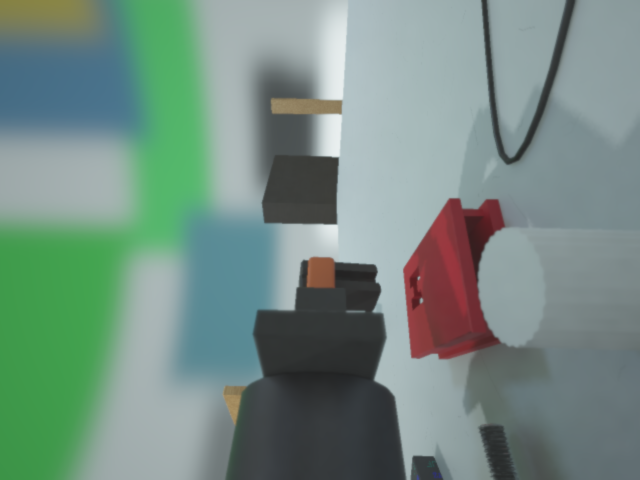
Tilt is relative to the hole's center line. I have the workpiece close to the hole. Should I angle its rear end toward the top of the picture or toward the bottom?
Bottom

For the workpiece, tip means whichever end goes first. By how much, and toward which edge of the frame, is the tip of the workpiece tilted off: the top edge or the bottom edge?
1.8° toward the bottom edge

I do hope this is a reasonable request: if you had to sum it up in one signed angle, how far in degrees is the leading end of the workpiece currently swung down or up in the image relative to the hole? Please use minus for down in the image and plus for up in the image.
-1.8°

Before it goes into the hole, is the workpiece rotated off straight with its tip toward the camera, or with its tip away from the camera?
It's rotated with its tip away from the camera.

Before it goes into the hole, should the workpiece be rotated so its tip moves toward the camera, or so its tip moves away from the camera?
It should be rotated so its tip moves toward the camera.
